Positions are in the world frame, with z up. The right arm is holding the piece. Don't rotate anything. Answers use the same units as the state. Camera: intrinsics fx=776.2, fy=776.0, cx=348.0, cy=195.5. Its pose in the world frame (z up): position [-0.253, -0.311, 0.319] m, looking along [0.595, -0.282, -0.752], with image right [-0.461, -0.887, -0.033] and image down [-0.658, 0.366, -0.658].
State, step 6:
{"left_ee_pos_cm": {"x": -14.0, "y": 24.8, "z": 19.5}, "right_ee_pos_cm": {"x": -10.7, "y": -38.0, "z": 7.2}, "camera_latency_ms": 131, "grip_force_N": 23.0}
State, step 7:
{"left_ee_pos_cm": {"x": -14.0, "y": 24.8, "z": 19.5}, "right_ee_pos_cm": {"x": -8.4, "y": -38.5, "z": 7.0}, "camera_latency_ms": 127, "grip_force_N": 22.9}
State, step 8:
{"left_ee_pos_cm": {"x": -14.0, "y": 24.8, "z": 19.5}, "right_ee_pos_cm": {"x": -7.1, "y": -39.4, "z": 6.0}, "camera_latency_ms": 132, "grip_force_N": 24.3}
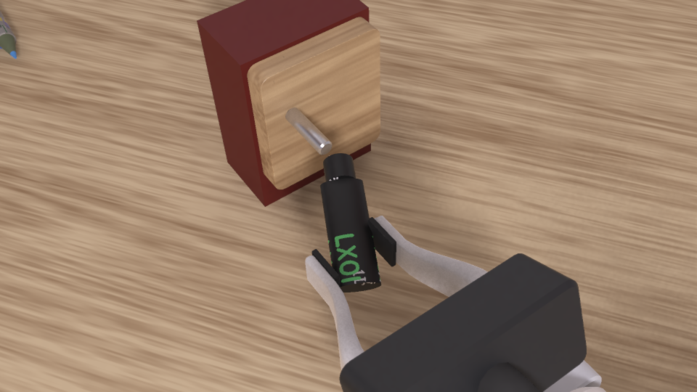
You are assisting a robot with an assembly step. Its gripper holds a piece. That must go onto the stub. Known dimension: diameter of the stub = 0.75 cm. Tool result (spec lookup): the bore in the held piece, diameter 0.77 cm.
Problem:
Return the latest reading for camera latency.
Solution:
132 ms

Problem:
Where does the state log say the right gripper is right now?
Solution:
{"x": -7.1, "y": -39.4, "z": 6.0}
